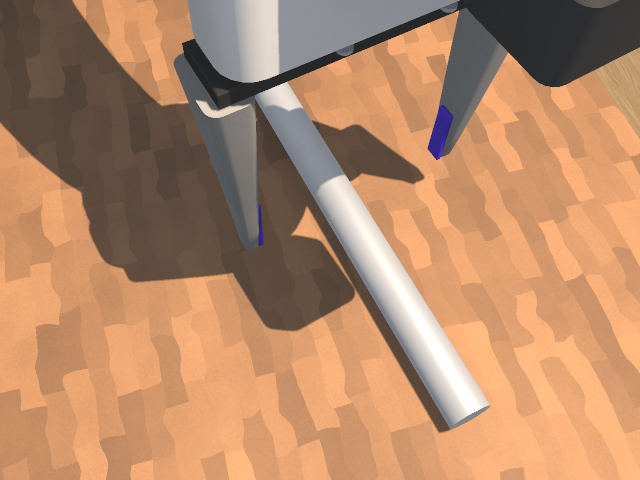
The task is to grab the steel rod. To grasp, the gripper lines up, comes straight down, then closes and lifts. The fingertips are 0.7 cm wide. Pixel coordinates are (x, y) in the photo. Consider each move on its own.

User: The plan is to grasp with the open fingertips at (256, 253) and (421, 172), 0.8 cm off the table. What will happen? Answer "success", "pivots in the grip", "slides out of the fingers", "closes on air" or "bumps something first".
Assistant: success

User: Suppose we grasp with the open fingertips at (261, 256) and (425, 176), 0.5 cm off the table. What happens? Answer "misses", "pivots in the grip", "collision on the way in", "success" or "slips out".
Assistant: success

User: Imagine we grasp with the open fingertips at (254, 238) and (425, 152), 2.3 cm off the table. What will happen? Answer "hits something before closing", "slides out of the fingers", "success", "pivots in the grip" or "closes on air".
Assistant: closes on air

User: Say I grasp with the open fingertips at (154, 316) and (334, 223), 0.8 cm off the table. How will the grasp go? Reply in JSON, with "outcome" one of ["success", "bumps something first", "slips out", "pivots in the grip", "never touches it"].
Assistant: {"outcome": "bumps something first"}

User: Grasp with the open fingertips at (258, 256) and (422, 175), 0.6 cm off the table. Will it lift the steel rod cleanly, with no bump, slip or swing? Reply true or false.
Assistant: true

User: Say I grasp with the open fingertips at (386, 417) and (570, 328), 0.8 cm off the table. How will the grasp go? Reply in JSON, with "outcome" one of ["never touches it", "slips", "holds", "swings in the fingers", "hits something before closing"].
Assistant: {"outcome": "swings in the fingers"}

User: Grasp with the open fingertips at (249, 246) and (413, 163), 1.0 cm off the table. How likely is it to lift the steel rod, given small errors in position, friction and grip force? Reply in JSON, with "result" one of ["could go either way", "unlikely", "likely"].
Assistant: {"result": "could go either way"}
